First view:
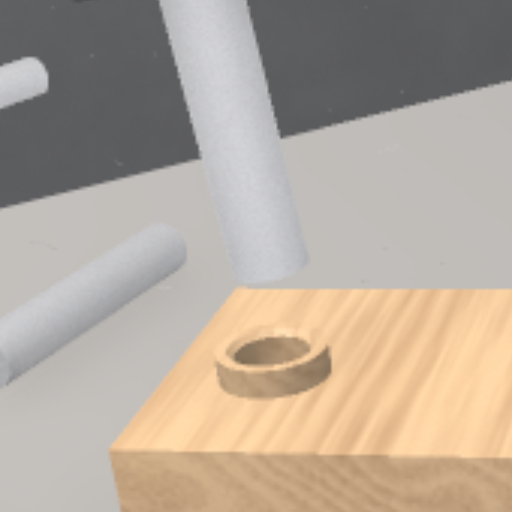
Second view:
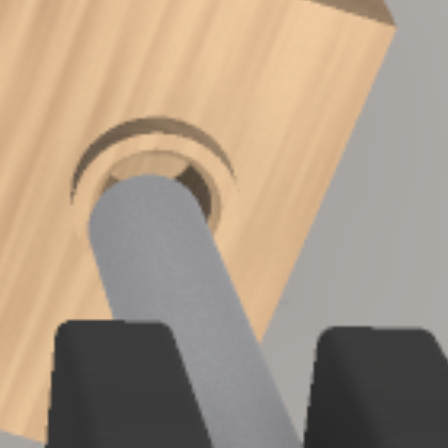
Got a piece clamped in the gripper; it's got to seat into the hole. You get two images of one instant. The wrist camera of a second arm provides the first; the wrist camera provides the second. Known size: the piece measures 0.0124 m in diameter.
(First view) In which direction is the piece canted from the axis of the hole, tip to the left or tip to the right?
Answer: right
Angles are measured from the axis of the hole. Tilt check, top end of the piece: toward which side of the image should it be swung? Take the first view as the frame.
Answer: Right
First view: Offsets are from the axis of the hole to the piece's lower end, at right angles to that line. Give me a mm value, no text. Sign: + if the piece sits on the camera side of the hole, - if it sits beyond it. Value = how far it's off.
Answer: 5.0
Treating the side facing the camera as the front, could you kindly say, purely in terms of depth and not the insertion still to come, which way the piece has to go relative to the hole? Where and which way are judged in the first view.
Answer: Toward the back
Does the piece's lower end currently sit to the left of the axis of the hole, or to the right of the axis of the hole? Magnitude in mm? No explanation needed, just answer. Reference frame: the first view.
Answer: right, 1.9 mm
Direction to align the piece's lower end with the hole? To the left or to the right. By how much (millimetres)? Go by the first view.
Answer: left, 1.9 mm
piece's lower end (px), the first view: (271, 266)
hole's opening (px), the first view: (271, 346)
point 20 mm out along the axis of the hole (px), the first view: (254, 233)
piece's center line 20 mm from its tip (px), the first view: (240, 147)
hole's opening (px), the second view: (155, 209)
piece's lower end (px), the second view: (145, 226)
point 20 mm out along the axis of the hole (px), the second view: (165, 284)
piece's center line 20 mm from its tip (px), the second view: (175, 310)
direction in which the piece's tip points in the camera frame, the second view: [0.02, -0.40, 0.92]
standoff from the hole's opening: 16.0 mm
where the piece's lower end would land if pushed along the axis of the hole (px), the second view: (138, 169)
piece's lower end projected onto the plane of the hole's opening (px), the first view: (284, 357)
